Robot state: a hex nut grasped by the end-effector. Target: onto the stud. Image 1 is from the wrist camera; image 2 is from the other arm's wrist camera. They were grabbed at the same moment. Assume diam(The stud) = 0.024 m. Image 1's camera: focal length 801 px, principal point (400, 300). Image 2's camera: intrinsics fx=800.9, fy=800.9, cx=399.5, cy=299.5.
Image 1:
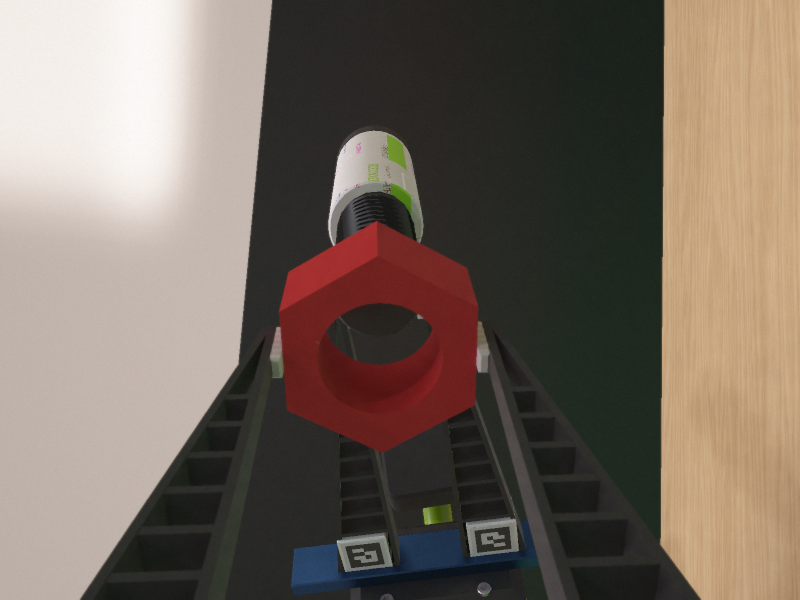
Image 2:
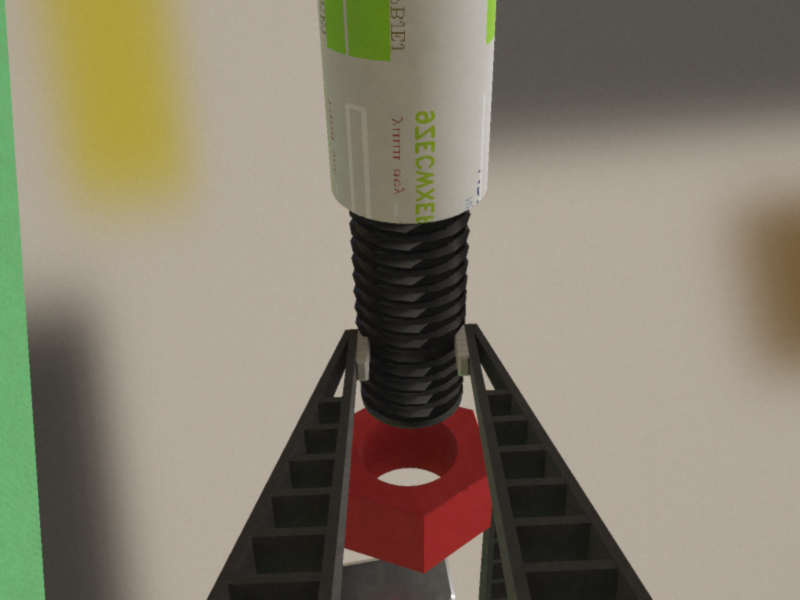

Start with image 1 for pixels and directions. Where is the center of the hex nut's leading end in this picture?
(379, 315)
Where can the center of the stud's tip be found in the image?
(377, 296)
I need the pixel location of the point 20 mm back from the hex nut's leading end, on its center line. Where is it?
(380, 359)
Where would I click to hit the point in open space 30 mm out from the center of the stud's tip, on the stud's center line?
(378, 352)
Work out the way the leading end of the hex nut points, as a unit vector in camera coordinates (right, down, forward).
[-0.03, -0.42, 0.91]
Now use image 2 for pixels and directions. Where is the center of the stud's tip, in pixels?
(411, 395)
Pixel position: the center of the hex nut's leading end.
(408, 448)
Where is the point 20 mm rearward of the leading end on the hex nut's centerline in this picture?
(409, 502)
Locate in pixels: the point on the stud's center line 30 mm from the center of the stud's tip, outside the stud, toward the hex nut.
(413, 484)
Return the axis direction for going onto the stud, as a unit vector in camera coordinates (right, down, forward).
[-0.02, -0.82, -0.58]
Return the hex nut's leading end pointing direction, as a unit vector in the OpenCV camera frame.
[-0.02, -0.82, -0.57]
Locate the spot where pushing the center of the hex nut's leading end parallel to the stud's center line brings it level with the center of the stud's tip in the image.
(407, 380)
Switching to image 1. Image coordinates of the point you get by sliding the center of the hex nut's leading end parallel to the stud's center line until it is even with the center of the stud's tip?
(378, 277)
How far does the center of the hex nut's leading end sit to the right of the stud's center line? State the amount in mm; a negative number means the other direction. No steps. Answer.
0.3
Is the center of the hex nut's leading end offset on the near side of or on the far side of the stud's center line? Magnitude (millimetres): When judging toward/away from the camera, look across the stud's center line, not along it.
near side, 5.2 mm
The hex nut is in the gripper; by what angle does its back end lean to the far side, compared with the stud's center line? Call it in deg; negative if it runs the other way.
1
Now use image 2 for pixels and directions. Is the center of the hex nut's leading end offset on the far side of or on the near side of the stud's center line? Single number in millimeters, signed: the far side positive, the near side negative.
5.1
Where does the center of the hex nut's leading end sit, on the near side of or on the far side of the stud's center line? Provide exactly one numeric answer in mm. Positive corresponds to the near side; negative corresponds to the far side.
-5.1
